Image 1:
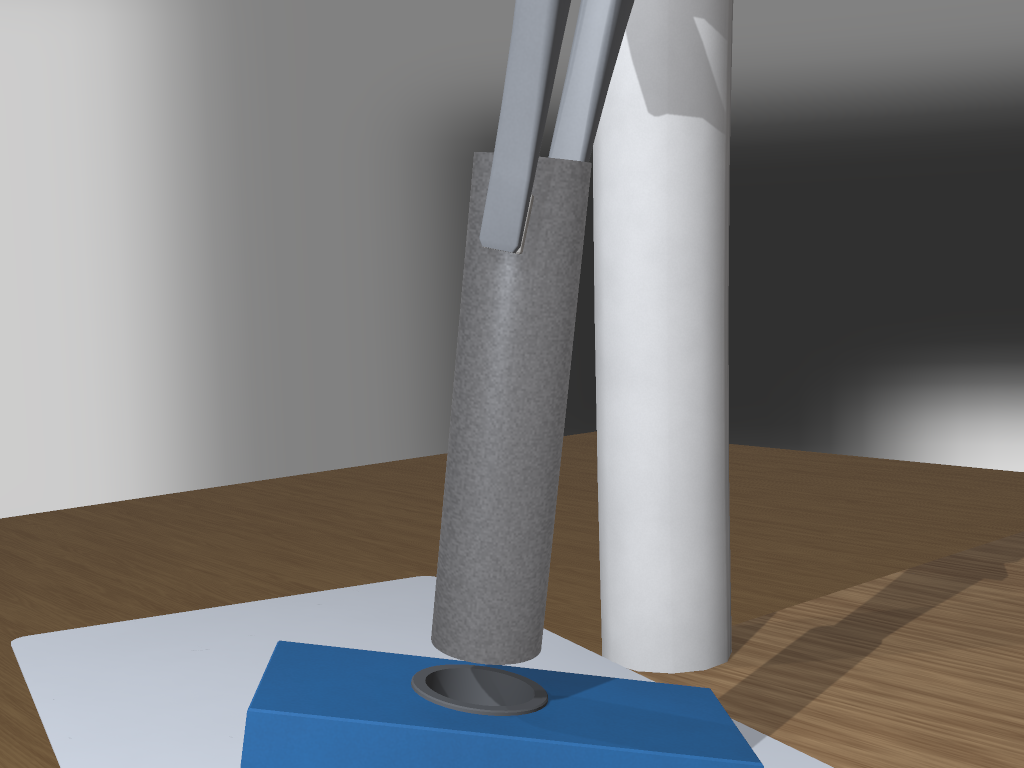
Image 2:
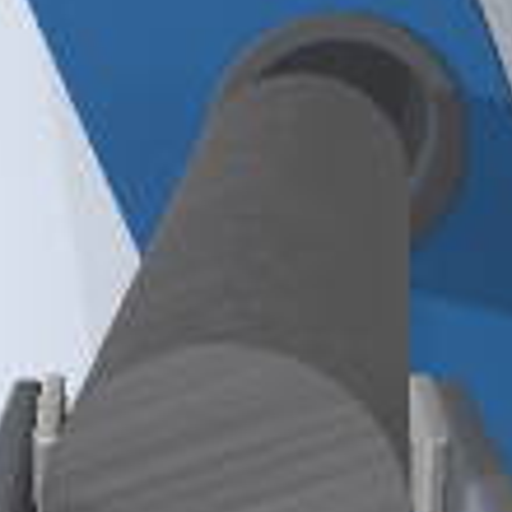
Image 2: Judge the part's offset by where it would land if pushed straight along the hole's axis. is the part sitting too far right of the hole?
no

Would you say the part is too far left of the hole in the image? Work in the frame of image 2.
Yes

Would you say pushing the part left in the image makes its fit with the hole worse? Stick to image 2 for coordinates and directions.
Yes

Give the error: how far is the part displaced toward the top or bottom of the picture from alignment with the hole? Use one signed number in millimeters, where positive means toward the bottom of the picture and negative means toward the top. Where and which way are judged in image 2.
+2.1 mm

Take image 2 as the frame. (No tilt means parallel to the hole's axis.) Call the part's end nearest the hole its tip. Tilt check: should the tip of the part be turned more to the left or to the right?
left

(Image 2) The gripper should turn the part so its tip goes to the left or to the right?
So the tip goes to the left.

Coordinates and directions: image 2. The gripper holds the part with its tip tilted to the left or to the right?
The tip is tilted to the right.
